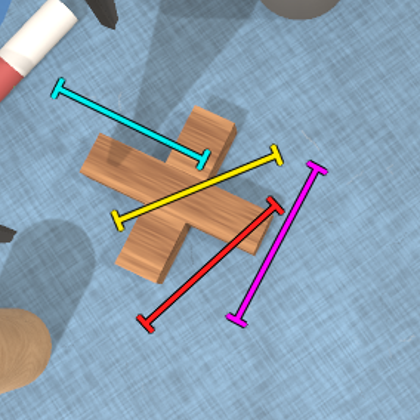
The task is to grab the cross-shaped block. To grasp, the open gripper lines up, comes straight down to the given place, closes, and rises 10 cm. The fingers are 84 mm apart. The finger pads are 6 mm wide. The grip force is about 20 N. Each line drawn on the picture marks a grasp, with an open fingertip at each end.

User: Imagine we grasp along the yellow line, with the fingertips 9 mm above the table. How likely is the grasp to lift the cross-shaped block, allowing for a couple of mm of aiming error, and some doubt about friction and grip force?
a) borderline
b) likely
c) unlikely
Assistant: b
